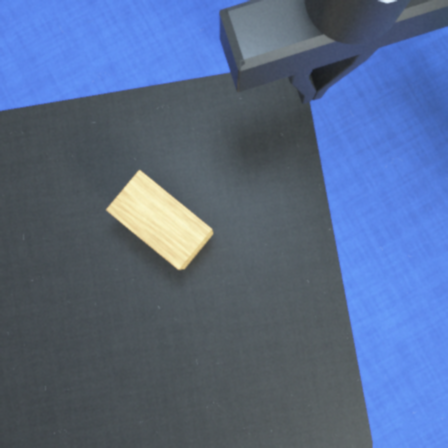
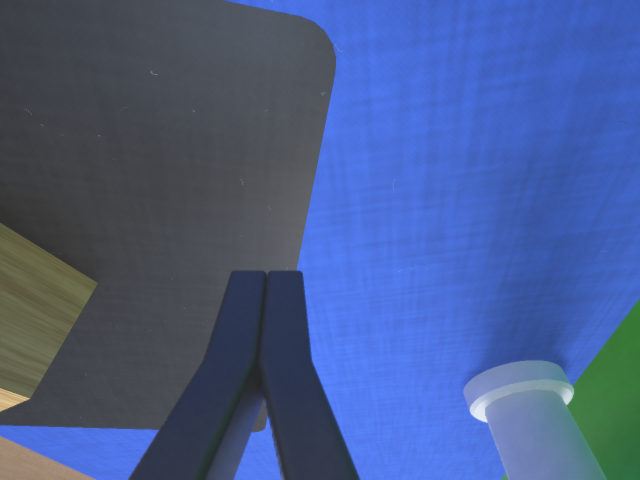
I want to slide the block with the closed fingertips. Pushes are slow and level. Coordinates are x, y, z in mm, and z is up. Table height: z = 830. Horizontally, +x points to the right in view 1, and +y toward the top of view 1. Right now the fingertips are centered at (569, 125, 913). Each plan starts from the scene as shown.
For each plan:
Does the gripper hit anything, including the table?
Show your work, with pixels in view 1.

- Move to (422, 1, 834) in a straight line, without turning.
Path of the gripper's tip: (308, 89) to (150, 236)
Height above the table: 83 mm to 4 mm
After 141 mm, a finger hits the block at (180, 204).
Answer: Yes

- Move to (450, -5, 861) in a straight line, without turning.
Path of the gripper's tip: (308, 89) to (176, 241)
Height above the table: 83 mm to 31 mm
After 137 mm, a finger hits the block at (197, 217).
Answer: Yes

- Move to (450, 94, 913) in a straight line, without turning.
Path of the gripper's tip: (308, 89) to (171, 124)
Height above the table: 83 mm to 83 mm
Nothing is in the way.
Answer: No
